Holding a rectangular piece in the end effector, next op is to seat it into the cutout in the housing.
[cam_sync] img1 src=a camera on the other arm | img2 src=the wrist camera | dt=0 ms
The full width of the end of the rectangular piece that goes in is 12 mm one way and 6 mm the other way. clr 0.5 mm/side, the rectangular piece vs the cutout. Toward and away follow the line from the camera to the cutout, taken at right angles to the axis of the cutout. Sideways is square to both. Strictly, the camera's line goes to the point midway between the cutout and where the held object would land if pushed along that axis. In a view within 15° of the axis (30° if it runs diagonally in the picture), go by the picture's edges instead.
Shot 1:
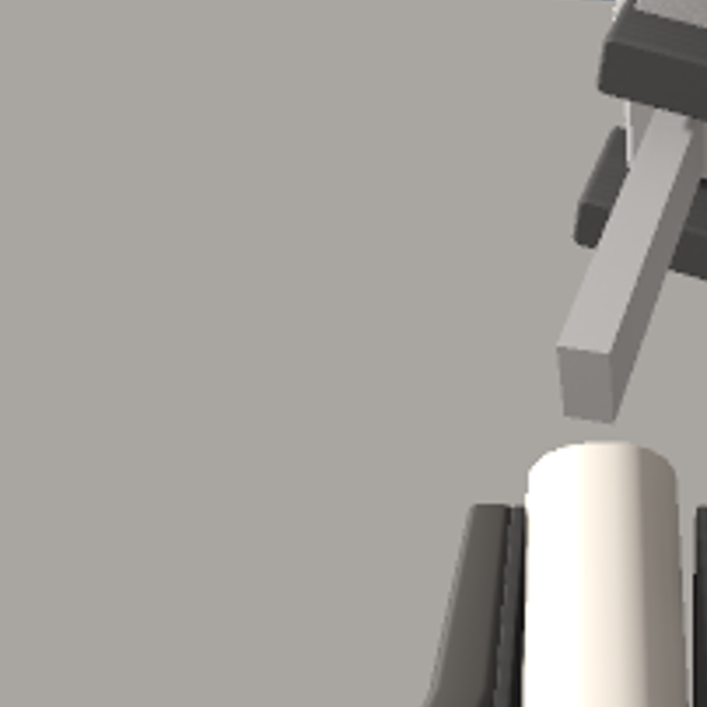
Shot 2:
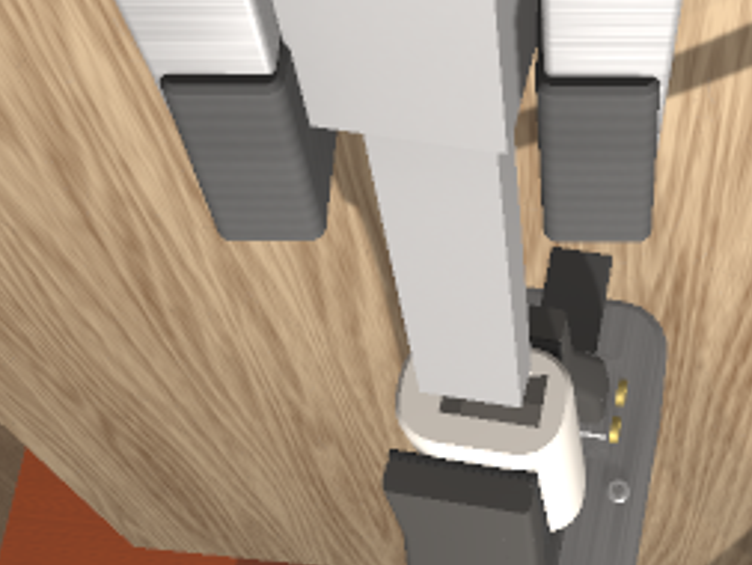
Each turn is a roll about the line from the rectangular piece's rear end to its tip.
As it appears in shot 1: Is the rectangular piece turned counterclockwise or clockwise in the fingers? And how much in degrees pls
10° counterclockwise
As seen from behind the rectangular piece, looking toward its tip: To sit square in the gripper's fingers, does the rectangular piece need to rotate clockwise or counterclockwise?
counterclockwise
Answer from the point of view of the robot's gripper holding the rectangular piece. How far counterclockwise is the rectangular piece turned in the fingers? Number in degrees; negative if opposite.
-10
